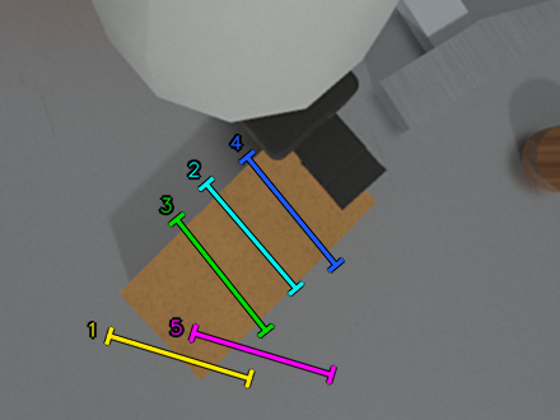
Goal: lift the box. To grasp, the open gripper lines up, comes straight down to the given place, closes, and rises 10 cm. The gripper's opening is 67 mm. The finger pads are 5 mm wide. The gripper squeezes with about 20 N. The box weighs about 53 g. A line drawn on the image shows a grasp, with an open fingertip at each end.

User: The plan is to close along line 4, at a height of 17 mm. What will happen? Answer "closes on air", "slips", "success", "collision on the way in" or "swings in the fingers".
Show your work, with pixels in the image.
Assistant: Open fingertips: (247, 157) and (335, 265)
Way in: clear.
The fingers overlap it by 17 mm from their tips.
Width at the pads: 54 mm
Once gripped, the pads press on it head-on.
Weight: about 53 g
Center of mass: (249, 244), 26 mm horizontally from the middle of where it's gripped
The pads can hold that.
Answer: success
